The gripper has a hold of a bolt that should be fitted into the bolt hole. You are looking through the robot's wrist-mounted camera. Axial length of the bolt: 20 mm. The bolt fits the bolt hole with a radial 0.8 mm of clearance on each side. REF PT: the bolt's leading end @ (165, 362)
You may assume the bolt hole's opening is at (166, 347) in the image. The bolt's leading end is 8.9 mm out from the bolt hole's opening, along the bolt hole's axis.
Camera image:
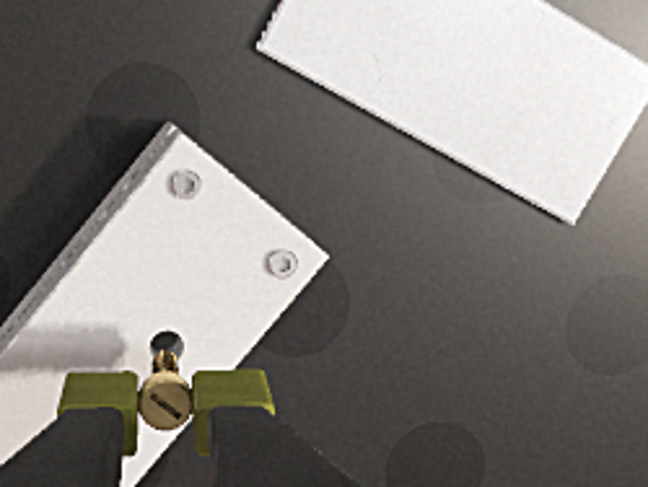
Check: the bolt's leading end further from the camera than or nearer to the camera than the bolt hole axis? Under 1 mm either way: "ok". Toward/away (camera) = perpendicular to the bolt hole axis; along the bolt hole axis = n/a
ok
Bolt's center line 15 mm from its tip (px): (165, 394)
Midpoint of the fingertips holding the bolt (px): (165, 394)
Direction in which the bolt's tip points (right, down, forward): [-0.02, -0.28, 0.96]
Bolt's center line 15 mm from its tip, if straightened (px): (175, 393)
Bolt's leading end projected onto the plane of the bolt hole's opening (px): (159, 346)
